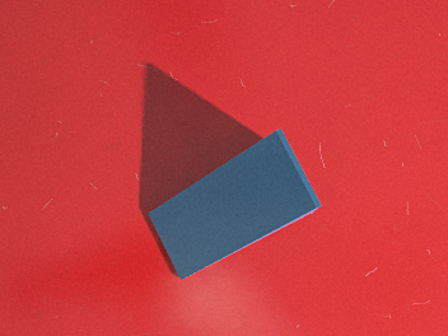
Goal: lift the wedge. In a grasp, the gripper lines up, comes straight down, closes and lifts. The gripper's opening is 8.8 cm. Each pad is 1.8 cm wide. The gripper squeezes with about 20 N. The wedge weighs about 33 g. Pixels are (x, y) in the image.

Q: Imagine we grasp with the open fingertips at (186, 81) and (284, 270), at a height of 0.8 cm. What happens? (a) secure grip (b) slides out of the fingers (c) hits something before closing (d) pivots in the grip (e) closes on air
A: a
